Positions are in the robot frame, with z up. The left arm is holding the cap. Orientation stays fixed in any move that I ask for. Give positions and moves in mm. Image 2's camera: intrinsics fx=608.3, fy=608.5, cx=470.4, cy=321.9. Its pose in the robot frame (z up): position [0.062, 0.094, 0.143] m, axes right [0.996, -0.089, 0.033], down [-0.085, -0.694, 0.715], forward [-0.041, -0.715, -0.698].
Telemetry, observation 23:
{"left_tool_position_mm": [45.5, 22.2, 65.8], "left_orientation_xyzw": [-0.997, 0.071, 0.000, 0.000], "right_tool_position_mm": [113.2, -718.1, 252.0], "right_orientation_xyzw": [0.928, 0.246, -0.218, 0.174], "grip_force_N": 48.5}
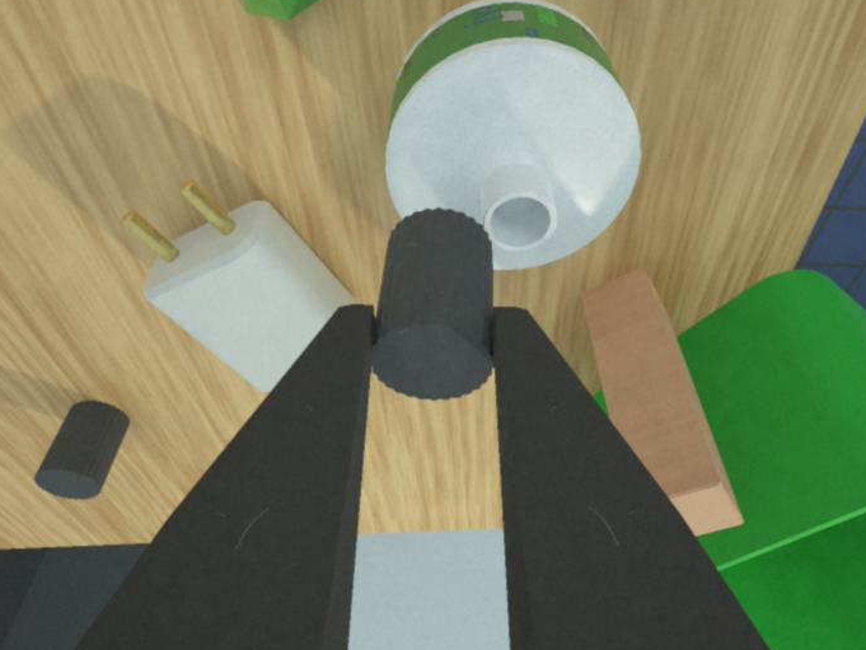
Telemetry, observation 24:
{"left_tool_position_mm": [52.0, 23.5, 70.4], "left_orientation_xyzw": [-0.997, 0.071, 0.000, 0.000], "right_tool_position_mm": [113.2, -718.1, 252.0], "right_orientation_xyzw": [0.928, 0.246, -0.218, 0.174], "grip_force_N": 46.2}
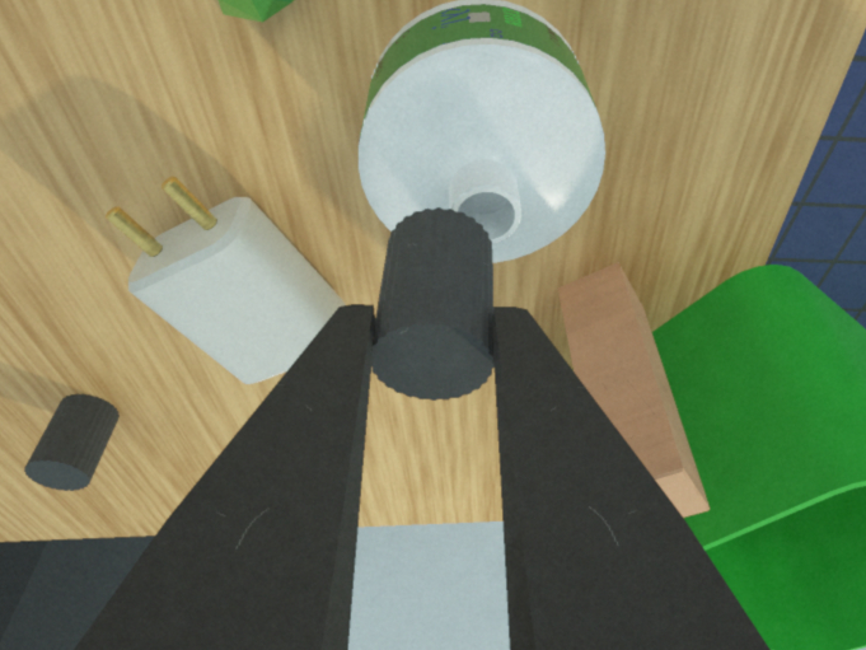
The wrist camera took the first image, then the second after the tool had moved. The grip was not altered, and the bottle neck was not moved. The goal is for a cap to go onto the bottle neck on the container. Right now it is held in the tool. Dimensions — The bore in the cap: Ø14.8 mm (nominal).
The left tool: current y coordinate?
23.5 mm
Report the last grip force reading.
46.2 N
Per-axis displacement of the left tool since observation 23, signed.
[6.5, 1.3, 4.6]
